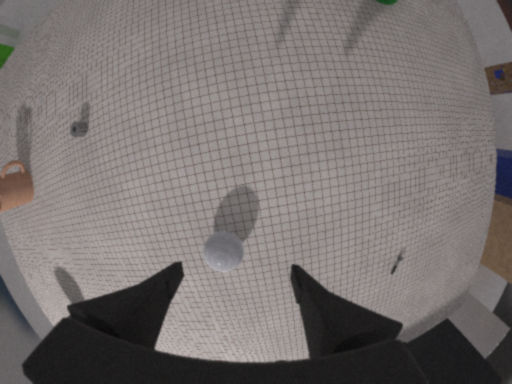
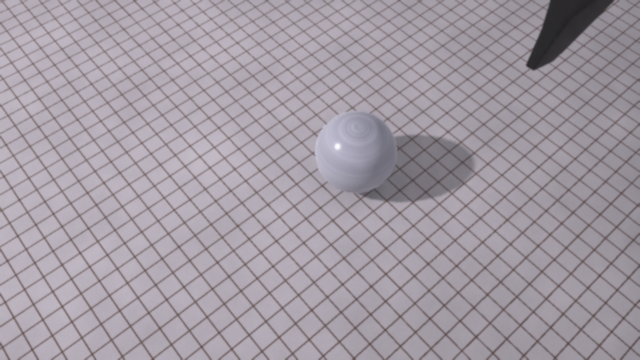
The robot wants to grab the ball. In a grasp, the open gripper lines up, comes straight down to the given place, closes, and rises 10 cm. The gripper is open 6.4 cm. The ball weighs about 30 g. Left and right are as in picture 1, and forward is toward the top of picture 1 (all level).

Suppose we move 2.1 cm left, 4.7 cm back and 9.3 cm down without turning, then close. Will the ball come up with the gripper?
Yes

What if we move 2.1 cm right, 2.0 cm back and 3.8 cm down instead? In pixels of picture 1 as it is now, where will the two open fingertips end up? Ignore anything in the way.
(226, 264) and (306, 263)

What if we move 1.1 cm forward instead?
(180, 252) and (291, 255)

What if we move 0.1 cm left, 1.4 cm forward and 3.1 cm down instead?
(192, 228) and (283, 229)

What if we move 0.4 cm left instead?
(177, 268) and (283, 271)

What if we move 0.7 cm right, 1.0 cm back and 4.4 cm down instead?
(209, 249) and (289, 250)

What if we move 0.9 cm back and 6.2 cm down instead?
(206, 239) and (278, 240)

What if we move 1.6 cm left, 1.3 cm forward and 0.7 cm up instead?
(151, 253) and (264, 259)

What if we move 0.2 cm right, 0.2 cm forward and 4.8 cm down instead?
(203, 234) and (282, 235)
